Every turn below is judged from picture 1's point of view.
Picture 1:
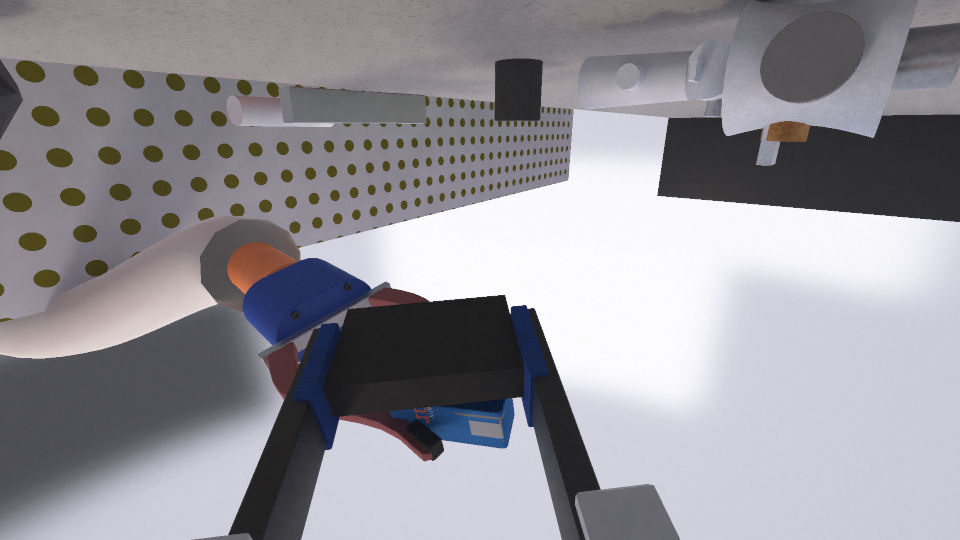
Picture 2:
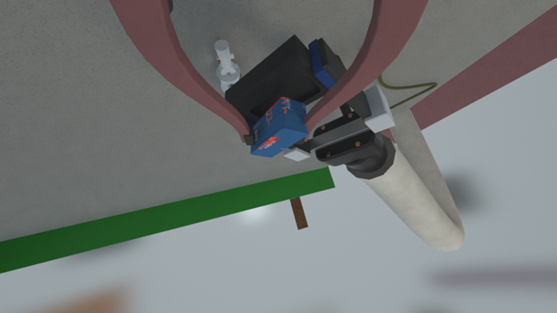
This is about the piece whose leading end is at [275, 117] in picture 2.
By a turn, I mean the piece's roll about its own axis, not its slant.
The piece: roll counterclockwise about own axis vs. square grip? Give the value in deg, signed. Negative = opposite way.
29
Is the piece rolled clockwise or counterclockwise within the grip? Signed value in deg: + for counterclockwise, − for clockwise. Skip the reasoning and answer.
29
